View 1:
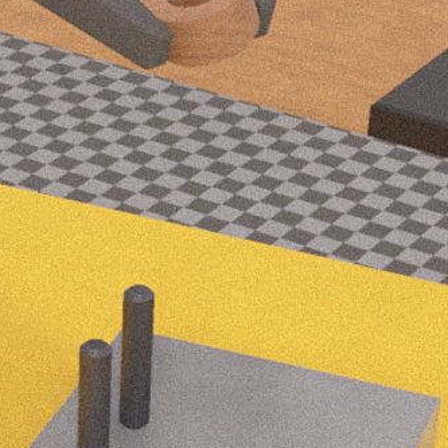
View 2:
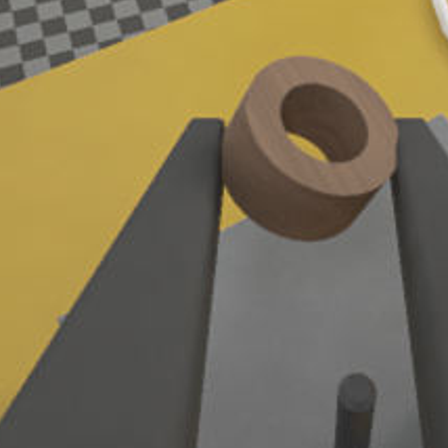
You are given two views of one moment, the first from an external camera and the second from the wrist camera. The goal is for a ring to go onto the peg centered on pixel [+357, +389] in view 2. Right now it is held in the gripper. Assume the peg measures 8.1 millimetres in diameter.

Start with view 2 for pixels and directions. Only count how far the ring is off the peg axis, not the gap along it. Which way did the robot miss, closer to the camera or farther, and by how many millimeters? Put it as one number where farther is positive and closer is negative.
+5 mm

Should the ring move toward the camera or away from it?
toward

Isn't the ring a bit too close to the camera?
No

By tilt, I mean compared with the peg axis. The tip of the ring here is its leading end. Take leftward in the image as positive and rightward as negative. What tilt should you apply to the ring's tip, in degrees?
-22°

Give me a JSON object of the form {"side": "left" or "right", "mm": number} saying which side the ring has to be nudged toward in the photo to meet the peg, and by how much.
{"side": "right", "mm": 14}

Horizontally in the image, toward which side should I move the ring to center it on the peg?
The right.

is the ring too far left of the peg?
yes

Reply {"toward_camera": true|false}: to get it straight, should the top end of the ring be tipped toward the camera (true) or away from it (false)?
{"toward_camera": true}

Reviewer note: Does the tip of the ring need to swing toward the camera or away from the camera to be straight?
The tip needs to swing 2° away from the camera.

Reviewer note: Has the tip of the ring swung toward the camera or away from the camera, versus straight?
The tip has swung 2° toward the camera.
